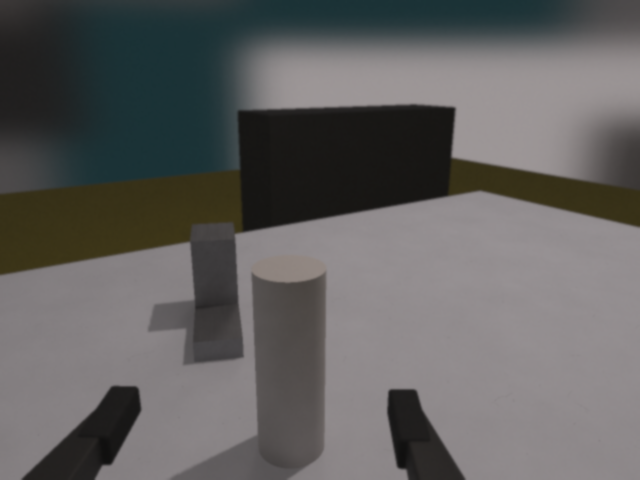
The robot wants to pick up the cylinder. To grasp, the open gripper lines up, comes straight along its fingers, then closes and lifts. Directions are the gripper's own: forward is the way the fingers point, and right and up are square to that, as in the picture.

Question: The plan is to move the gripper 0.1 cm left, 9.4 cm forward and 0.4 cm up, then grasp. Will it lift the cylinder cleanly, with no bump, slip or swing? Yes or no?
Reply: Yes

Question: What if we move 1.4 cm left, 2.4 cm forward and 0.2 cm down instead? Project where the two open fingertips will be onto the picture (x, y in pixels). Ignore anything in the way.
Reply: (124, 363) and (339, 365)

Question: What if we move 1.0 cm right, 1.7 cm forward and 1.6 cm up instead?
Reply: (183, 327) and (414, 329)

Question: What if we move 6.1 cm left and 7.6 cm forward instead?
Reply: (66, 296) and (234, 297)
